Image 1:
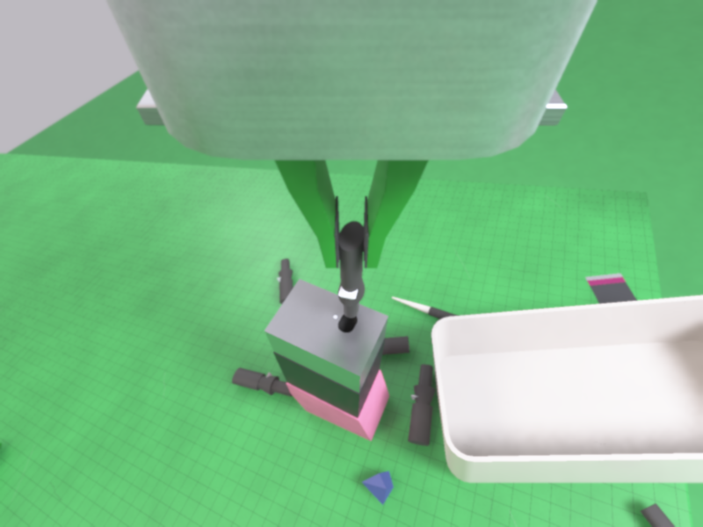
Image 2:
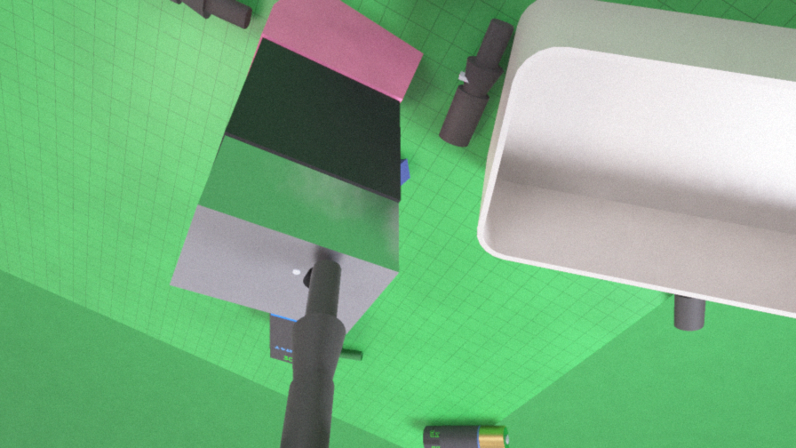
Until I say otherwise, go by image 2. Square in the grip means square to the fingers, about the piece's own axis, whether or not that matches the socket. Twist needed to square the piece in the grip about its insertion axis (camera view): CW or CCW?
CCW
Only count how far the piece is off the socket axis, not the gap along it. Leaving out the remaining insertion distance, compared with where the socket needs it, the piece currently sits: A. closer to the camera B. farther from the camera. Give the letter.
A
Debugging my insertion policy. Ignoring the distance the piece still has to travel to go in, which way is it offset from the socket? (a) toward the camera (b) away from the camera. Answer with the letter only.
a
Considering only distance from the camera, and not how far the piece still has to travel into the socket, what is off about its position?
It is too close to the camera
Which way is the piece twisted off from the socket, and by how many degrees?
Counterclockwise, 12°
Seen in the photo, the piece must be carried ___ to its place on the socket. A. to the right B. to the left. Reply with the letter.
B
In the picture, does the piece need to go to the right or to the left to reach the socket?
It needs to go to the left.
